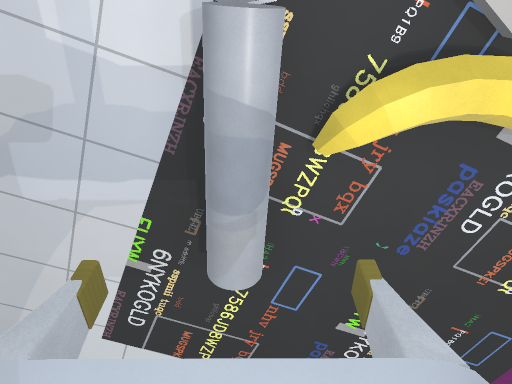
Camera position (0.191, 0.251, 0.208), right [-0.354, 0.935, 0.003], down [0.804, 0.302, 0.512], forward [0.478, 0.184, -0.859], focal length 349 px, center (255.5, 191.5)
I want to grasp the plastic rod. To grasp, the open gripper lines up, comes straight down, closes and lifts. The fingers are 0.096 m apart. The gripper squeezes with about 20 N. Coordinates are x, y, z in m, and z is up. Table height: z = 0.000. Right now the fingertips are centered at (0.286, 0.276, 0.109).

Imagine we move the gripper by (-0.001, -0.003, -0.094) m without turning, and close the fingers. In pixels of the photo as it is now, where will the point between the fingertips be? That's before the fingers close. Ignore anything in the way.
(234, 163)

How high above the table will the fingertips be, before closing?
0.015 m

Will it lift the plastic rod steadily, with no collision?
Yes.

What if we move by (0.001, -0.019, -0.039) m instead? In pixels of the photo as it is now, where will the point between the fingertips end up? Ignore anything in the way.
(196, 208)

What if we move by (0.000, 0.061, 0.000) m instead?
(367, 314)

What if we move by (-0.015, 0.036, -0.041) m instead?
(314, 212)

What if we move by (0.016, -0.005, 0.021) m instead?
(198, 347)

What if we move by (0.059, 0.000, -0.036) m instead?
(199, 302)

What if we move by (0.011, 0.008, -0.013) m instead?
(240, 276)

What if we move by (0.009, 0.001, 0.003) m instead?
(224, 298)
